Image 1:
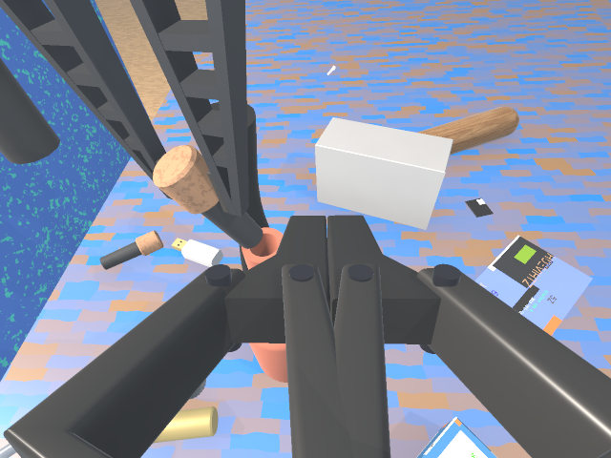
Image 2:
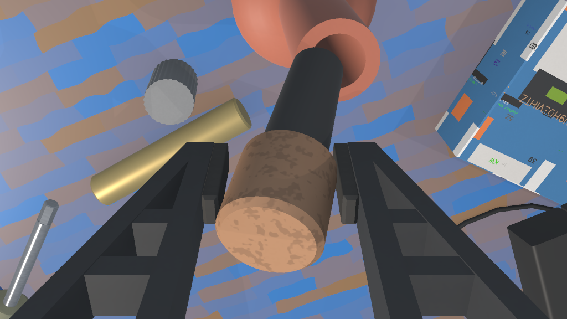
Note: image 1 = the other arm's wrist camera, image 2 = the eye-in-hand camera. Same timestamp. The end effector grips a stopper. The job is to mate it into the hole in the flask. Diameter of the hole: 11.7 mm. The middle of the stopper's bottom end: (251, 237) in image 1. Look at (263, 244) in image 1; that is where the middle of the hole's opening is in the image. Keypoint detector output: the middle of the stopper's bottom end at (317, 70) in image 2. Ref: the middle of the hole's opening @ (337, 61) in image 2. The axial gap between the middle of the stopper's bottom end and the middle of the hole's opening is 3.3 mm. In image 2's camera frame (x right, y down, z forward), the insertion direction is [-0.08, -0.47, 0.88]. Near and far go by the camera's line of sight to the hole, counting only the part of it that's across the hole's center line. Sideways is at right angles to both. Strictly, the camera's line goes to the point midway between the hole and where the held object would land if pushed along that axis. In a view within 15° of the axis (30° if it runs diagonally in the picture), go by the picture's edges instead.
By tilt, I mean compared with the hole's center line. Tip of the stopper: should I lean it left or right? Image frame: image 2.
Left.
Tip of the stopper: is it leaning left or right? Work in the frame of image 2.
Right.
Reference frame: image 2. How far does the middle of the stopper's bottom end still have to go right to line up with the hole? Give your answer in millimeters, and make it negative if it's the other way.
4
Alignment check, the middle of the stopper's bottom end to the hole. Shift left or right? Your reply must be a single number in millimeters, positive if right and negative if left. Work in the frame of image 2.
4
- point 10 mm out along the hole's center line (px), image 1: (259, 228)
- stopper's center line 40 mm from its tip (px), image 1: (183, 173)
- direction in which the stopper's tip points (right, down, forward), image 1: [0.40, 0.50, 0.77]
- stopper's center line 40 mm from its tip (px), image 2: (274, 216)
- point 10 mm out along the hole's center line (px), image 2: (346, 78)
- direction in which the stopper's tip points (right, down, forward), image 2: [0.20, -0.66, 0.73]
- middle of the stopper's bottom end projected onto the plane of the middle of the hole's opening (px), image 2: (315, 64)
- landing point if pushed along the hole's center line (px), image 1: (253, 242)
